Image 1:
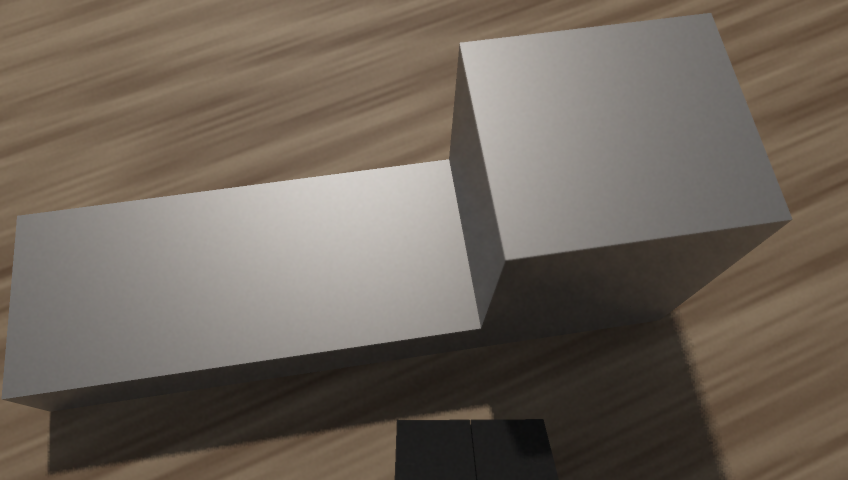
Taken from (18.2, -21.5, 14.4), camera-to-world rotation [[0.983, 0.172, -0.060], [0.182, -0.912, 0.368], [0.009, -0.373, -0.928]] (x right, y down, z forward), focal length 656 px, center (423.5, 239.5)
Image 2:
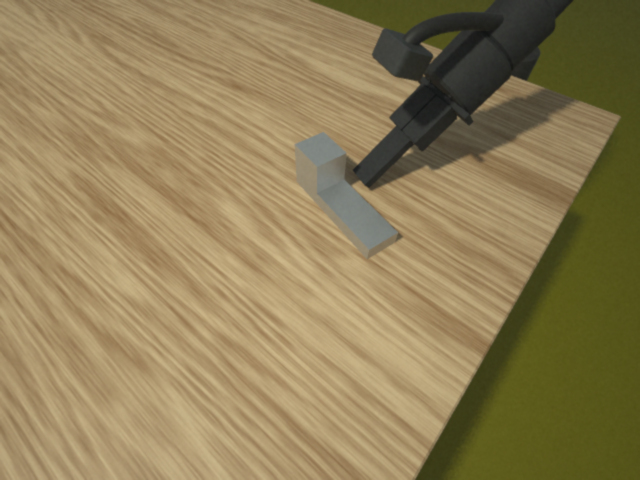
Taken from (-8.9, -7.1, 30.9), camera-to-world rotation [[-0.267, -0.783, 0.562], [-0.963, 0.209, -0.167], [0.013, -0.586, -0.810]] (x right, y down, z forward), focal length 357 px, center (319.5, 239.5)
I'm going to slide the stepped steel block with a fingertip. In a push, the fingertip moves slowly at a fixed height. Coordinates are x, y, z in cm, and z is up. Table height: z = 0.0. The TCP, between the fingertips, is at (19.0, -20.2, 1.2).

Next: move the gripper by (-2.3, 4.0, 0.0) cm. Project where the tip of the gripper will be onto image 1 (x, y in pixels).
(395, 232)

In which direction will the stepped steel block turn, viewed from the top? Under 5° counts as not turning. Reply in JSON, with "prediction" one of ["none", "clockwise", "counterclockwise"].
{"prediction": "clockwise"}

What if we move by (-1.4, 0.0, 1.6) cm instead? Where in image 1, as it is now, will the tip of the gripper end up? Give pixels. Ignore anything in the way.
(393, 416)
